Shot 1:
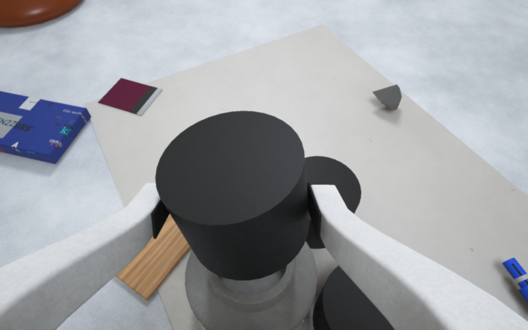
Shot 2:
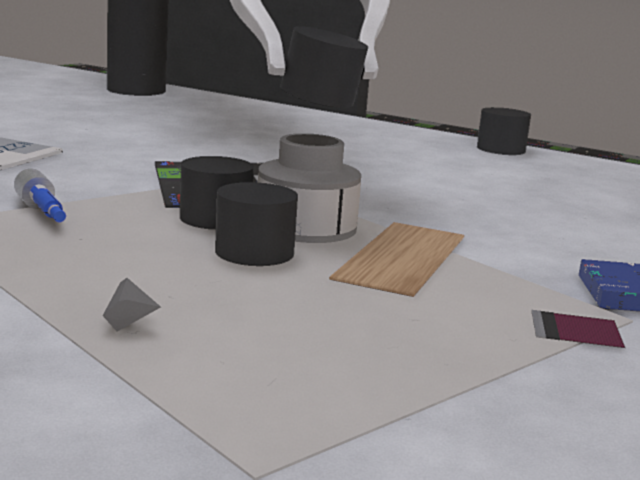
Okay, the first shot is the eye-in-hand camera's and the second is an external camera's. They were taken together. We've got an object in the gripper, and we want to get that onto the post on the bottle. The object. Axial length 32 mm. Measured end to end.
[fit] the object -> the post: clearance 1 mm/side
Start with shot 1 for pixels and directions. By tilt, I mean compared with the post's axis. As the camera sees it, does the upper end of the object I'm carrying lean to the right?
No

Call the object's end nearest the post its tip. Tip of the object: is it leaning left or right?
Right.

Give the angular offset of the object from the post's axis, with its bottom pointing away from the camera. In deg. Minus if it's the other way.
-6

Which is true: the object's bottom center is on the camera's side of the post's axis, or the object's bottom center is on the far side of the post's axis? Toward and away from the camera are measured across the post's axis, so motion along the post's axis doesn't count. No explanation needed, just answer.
Far side

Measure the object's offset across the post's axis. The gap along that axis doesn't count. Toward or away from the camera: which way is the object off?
Away from the camera

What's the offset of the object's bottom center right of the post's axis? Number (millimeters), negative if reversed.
-0.3
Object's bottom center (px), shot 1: (249, 222)
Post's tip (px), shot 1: (250, 256)
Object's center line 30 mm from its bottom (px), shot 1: (230, 164)
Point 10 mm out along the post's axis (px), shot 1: (250, 246)
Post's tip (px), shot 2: (312, 139)
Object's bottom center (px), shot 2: (316, 95)
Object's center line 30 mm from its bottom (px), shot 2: (330, 41)
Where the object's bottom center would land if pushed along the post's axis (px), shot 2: (313, 140)
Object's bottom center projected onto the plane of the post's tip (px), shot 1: (250, 251)
